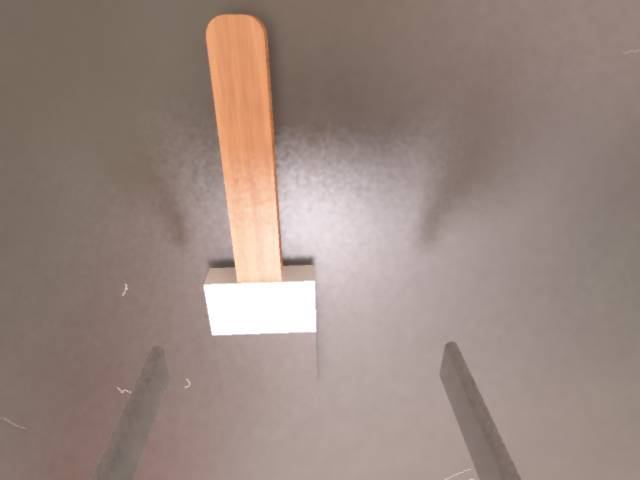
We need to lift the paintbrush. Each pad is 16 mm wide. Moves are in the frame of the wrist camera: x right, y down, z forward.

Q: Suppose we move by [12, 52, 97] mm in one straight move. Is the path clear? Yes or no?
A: No

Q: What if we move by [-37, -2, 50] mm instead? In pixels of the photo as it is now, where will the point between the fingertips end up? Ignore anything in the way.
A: [226, 324]

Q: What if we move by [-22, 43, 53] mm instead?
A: [260, 422]

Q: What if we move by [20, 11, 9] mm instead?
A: [363, 386]

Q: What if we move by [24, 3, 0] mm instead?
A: [379, 368]

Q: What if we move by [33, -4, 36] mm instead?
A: [390, 324]

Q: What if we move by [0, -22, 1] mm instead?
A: [306, 292]

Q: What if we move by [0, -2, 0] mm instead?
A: [306, 353]
